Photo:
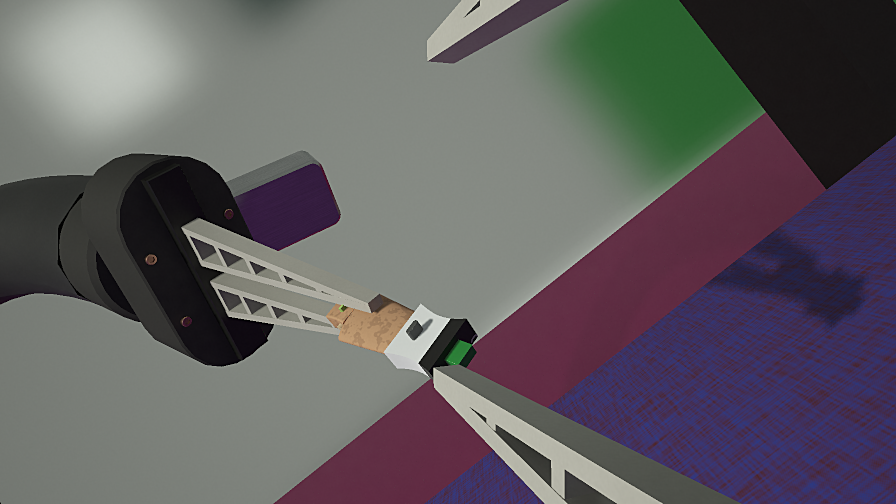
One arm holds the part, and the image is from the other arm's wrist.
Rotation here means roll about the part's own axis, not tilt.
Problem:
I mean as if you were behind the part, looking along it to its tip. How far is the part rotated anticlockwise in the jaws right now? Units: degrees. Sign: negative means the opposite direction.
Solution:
-16
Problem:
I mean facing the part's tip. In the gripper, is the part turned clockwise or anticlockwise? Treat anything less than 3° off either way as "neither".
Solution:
anticlockwise
